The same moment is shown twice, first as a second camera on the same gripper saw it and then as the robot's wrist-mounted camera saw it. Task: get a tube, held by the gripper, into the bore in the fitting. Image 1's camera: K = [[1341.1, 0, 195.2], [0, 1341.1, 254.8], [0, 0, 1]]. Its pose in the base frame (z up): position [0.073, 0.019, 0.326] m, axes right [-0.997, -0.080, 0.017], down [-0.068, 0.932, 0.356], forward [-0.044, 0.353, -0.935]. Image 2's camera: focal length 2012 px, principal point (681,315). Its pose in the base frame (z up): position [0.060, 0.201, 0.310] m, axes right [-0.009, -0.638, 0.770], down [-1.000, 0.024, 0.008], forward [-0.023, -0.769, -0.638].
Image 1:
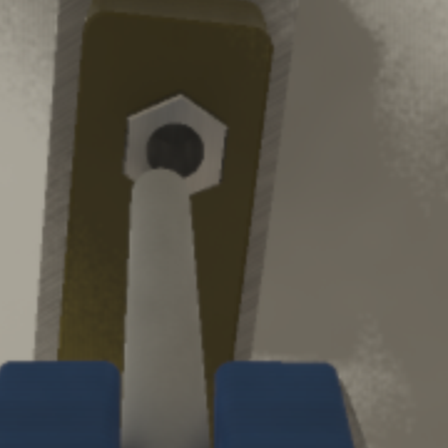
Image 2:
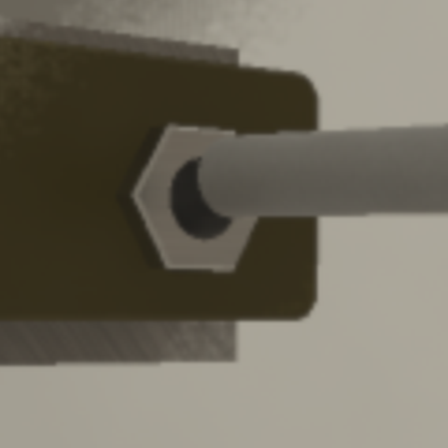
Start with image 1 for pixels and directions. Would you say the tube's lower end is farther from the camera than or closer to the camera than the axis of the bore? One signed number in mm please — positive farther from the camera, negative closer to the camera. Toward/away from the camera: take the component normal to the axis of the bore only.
+4
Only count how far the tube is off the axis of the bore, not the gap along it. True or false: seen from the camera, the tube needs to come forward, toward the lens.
True
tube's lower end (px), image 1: (160,196)
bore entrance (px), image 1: (175,151)
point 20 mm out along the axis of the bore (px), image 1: (175,195)
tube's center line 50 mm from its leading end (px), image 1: (163,348)
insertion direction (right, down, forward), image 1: [-0.02, -0.36, 0.93]
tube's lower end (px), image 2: (231,176)
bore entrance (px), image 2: (203,198)
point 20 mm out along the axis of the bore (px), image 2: (332,192)
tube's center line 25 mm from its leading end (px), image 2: (404,170)
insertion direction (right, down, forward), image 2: [-0.77, -0.01, 0.64]
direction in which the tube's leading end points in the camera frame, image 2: [-0.77, -0.02, 0.64]
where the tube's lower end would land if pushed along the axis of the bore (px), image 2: (173,180)
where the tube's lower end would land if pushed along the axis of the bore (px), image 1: (160,175)
